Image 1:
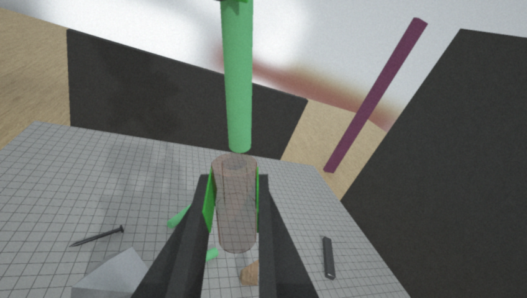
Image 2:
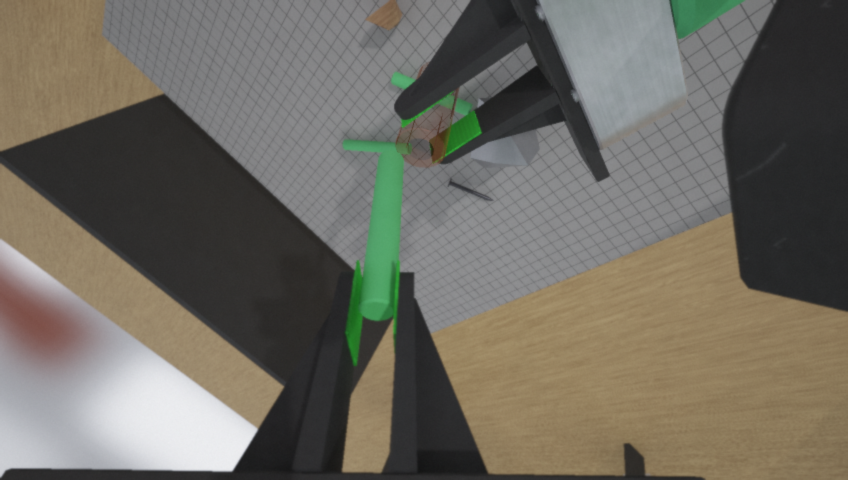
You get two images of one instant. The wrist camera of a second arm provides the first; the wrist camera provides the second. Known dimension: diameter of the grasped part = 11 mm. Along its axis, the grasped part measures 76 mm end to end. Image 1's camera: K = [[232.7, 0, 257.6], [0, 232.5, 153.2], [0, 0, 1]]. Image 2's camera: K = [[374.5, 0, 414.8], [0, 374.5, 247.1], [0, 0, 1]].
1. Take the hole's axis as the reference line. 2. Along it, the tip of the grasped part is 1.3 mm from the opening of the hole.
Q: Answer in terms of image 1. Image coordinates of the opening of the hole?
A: (234, 163)

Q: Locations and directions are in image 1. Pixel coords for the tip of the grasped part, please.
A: (240, 146)

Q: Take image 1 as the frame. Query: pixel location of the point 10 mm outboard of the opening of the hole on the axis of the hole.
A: (233, 143)

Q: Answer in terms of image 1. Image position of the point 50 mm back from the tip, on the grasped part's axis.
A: (237, 42)

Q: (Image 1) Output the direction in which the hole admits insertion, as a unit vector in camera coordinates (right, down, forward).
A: [-0.01, 0.88, 0.48]

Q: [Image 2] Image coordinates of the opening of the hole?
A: (420, 149)

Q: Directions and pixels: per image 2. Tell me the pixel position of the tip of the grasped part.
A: (391, 160)

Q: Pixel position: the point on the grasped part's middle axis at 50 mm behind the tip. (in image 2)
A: (383, 245)

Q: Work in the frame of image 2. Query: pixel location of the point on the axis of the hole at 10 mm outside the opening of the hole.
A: (415, 166)

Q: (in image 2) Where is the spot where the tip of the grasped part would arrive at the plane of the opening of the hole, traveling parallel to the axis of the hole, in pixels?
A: (391, 158)

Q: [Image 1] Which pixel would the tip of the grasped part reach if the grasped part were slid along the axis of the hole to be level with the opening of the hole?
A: (240, 148)

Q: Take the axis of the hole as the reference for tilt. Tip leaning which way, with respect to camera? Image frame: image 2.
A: Away from the camera.

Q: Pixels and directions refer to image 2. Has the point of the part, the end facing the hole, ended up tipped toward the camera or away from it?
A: Away from it

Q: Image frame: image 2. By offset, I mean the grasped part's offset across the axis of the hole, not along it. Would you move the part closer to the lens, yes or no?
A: Yes

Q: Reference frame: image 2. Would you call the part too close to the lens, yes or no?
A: No

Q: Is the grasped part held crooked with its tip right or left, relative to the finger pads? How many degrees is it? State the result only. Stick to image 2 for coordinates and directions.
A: 0°

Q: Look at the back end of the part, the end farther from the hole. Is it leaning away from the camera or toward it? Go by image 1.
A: Toward it
